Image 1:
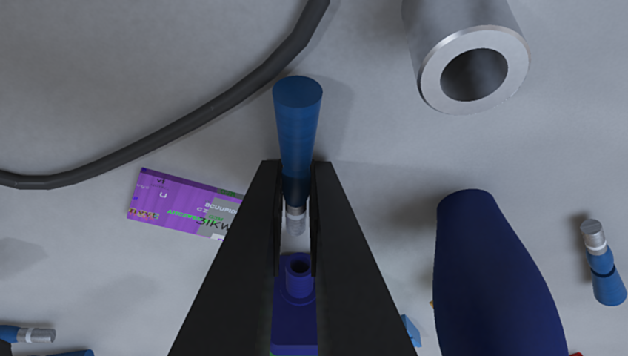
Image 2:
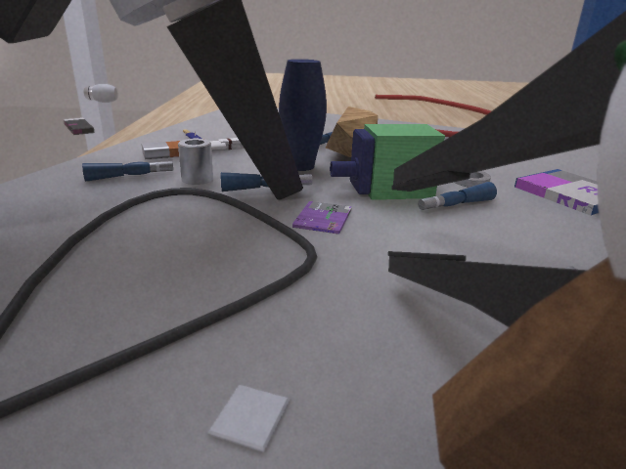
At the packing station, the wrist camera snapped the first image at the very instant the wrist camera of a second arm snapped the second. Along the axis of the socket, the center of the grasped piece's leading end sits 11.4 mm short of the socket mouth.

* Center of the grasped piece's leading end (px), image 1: (295, 228)
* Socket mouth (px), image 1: (300, 264)
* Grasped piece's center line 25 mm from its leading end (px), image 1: (296, 172)
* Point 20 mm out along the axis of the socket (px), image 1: (300, 227)
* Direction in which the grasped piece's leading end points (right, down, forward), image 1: [-0.03, 0.64, 0.77]
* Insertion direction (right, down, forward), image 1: [-0.02, 0.63, 0.78]
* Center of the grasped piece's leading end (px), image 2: (311, 179)
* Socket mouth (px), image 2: (331, 169)
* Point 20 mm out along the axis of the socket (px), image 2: (296, 169)
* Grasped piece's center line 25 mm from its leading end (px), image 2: (268, 180)
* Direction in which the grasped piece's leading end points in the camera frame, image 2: [0.99, -0.04, 0.14]
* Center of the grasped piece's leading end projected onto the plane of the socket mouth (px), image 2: (331, 179)
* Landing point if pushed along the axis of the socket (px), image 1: (295, 248)

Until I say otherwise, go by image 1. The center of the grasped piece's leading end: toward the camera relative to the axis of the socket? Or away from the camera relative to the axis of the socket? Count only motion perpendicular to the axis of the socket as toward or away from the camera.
Away

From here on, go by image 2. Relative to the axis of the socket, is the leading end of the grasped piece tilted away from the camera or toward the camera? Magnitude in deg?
1° toward
